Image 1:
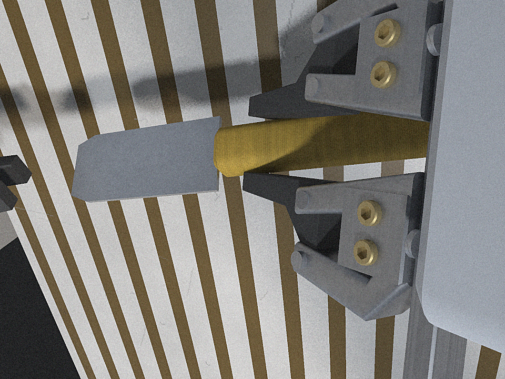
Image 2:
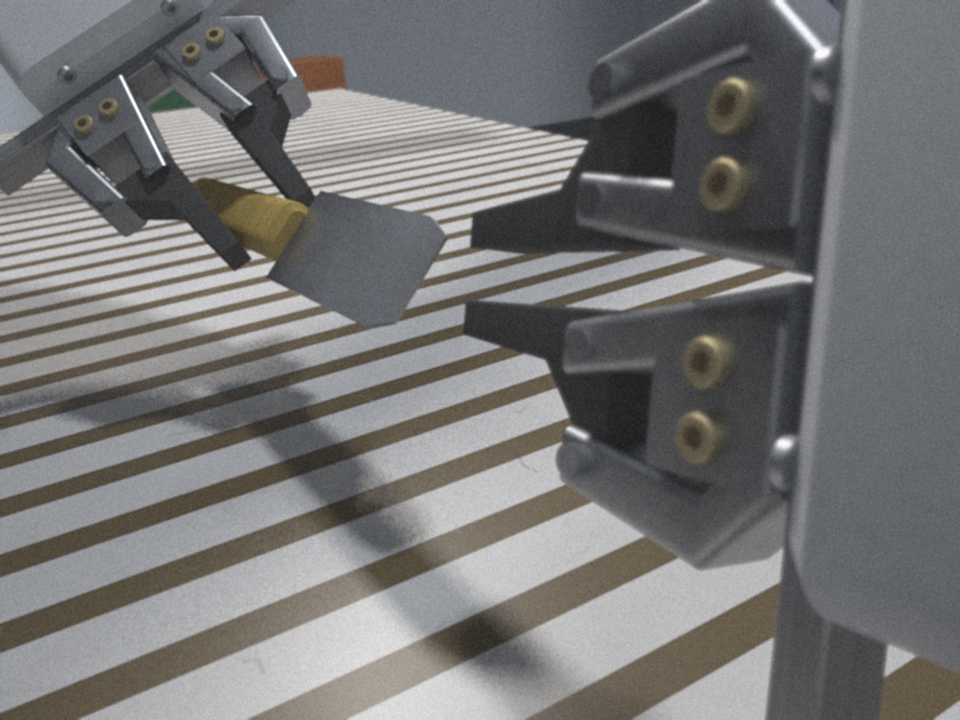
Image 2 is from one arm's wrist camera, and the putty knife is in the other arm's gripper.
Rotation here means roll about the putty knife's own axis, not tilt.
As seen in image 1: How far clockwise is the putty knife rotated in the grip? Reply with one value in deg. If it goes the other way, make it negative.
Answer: 18
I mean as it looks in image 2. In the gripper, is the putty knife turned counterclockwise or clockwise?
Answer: counterclockwise
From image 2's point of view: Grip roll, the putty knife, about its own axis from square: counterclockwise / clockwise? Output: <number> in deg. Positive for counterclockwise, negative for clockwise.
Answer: 18
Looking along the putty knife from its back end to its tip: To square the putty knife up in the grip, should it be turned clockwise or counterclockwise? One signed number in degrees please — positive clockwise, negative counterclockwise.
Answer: -18
